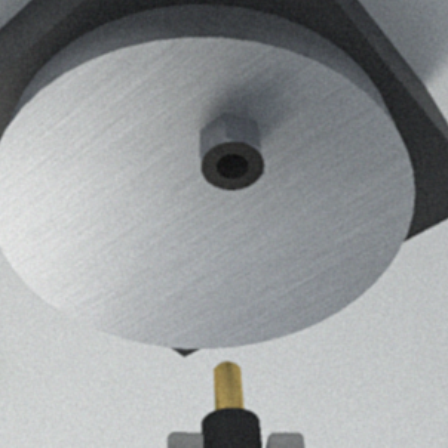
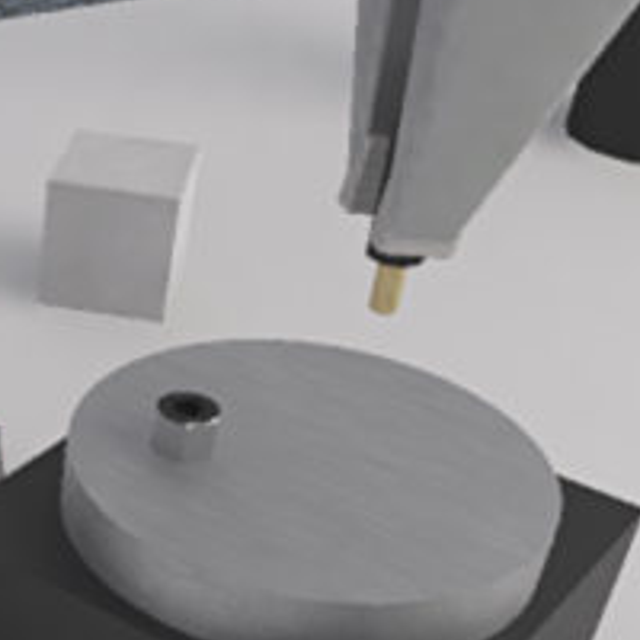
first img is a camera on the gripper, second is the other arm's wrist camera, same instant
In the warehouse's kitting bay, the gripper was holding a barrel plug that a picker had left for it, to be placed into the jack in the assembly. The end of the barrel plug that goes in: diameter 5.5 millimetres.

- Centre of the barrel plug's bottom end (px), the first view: (227, 366)
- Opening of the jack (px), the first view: (232, 166)
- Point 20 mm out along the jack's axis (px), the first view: (238, 246)
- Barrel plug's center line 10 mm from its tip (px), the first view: (230, 418)
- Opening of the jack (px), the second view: (188, 407)
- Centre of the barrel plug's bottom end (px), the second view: (382, 310)
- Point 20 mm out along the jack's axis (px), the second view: (203, 313)
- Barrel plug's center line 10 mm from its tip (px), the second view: (393, 260)
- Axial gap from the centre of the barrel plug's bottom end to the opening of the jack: 19.5 mm
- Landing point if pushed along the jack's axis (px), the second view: (360, 401)
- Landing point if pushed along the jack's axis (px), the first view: (223, 285)
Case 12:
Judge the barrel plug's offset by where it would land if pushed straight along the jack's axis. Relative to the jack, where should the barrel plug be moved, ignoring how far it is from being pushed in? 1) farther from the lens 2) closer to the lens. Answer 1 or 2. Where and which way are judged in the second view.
2
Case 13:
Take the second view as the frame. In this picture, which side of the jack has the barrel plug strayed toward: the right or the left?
It has strayed toward the right.
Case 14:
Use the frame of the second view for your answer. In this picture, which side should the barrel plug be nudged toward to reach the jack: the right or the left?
It should be nudged toward the left.
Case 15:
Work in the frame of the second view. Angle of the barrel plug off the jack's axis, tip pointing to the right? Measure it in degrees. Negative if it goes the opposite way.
+0.7
